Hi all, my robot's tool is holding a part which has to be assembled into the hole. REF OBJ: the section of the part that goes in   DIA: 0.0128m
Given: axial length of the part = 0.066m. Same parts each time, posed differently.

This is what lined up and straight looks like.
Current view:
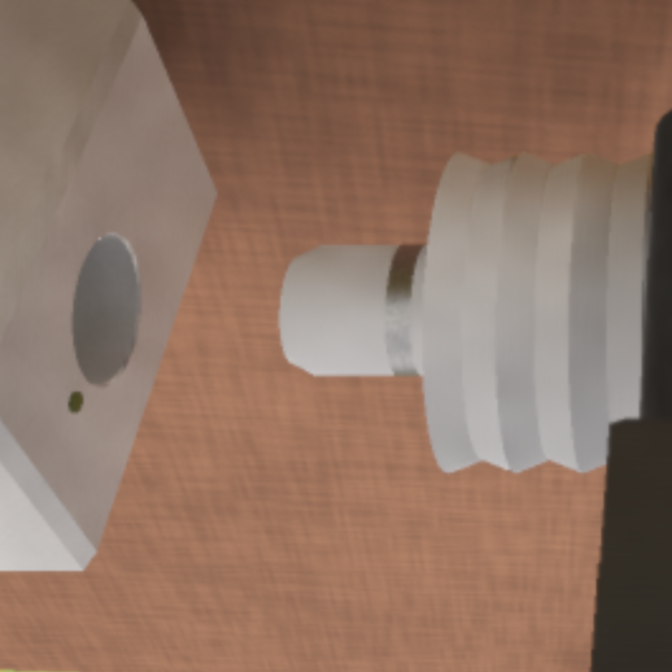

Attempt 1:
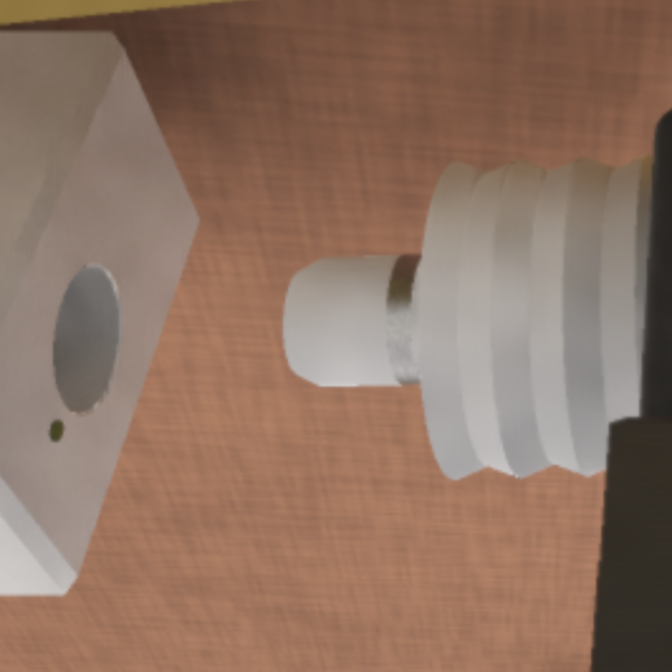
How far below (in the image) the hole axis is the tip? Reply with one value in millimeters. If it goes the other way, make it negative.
-1.6
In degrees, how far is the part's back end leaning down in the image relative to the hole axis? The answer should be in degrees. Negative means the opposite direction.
-2
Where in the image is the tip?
(302, 322)
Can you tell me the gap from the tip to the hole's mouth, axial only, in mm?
21.8 mm
